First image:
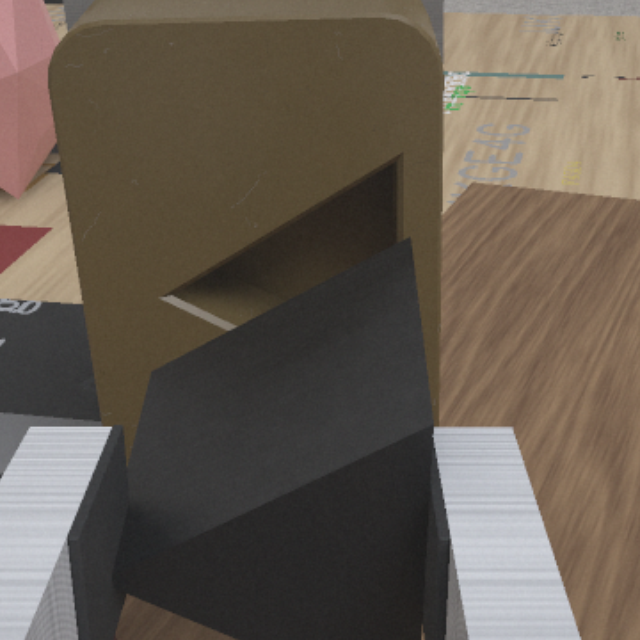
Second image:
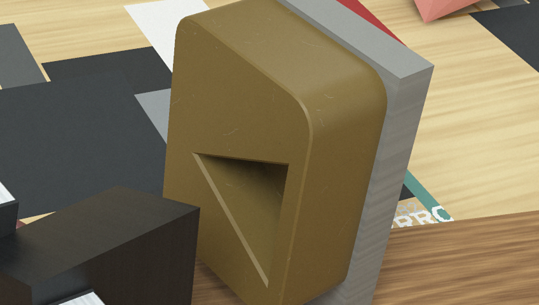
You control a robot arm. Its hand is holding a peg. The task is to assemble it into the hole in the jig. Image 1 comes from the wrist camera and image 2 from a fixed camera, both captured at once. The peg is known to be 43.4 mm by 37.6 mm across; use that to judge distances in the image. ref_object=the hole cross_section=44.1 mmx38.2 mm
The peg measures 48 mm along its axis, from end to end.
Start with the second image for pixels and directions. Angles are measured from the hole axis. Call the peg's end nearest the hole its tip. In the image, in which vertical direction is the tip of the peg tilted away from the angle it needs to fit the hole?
Up

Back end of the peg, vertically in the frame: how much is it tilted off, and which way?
2°, down

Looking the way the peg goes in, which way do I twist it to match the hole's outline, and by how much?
Counterclockwise, 2°

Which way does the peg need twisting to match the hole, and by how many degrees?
Counterclockwise, 2°

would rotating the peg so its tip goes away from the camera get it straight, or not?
yes
